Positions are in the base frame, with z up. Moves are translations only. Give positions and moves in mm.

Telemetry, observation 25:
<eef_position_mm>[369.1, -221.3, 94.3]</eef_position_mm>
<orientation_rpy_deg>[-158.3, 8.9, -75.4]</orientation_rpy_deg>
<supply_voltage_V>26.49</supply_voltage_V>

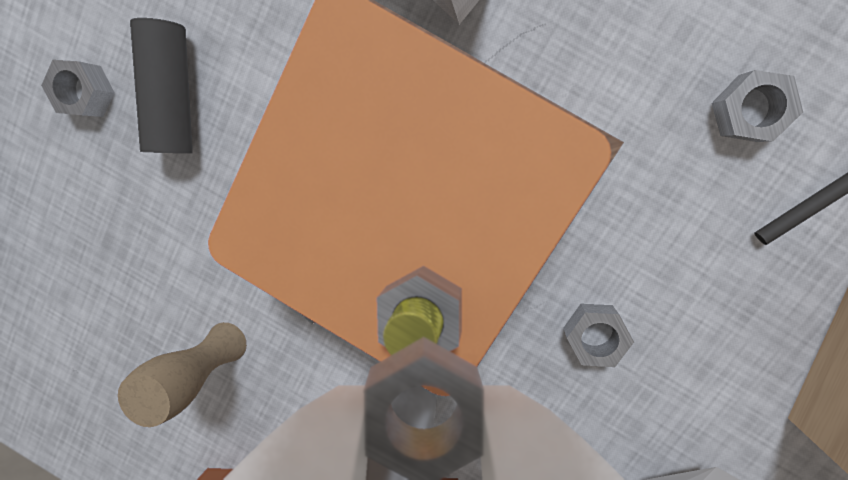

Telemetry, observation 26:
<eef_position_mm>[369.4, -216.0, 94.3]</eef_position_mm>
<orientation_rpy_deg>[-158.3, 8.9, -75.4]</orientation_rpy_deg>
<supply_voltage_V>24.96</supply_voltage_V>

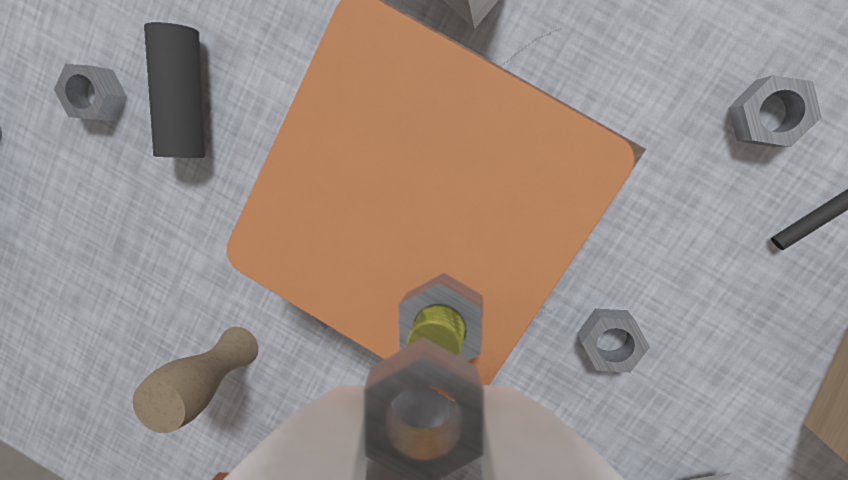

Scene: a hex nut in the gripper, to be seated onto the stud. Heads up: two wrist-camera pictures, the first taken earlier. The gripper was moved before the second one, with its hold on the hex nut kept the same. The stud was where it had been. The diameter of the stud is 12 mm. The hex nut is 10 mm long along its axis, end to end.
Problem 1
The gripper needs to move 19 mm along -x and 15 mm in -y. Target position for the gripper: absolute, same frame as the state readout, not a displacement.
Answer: [350.4, -231.0, 94.3]
